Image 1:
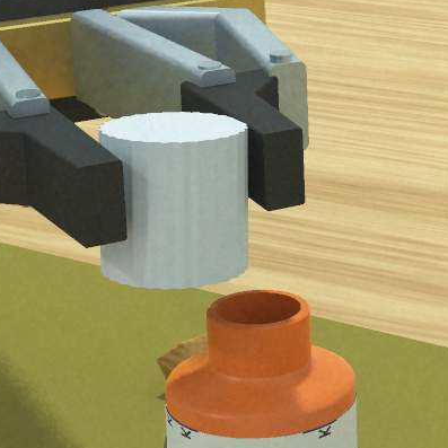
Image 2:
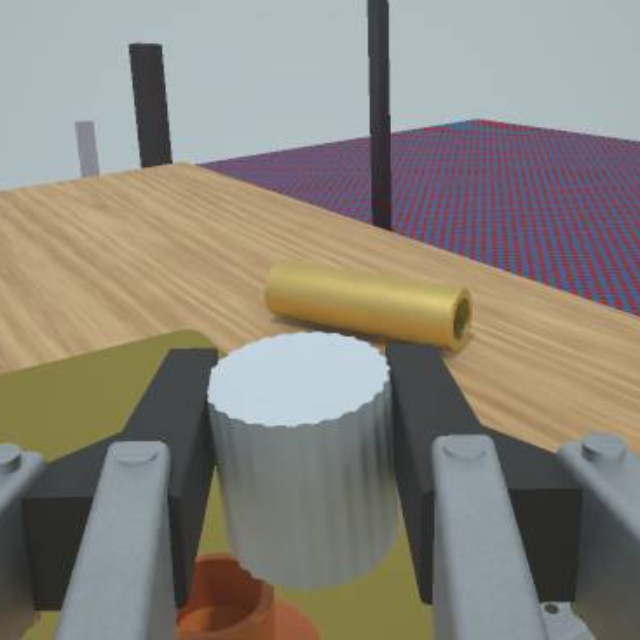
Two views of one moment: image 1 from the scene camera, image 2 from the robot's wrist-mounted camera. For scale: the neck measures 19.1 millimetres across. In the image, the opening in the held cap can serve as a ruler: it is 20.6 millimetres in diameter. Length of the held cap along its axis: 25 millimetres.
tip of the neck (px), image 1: x=258, y=308
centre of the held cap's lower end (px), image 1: x=174, y=267
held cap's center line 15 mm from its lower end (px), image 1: x=174, y=184
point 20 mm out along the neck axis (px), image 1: x=255, y=203
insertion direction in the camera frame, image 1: [0.01, 0.98, 0.22]
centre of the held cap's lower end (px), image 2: x=313, y=524
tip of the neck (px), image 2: x=211, y=593
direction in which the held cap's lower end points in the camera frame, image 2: [0.10, 0.94, 0.32]
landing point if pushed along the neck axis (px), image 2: x=316, y=586
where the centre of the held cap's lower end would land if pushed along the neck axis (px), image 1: x=177, y=326

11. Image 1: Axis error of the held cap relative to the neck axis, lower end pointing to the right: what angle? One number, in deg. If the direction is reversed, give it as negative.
-2

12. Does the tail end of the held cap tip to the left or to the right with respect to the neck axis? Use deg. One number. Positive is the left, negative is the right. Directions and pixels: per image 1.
-2

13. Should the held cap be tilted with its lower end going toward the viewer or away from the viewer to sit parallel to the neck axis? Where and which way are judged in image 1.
away

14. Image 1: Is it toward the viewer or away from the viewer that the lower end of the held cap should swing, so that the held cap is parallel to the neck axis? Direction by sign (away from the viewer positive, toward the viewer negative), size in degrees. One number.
4

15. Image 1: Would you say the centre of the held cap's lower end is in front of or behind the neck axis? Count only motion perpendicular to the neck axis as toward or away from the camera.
in front

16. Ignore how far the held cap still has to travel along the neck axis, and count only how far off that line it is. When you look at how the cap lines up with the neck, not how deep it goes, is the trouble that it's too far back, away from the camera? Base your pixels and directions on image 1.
No
